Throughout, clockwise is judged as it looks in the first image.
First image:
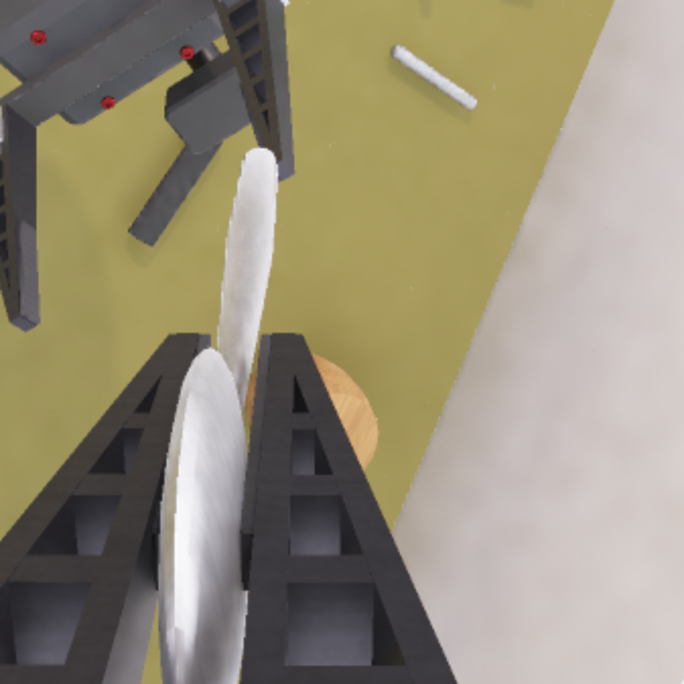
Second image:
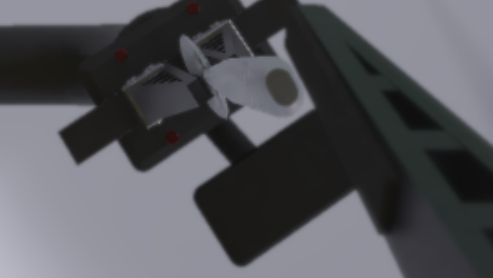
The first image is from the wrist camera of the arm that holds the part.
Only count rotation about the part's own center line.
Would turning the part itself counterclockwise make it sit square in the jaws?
No

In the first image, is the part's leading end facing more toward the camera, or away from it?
Away
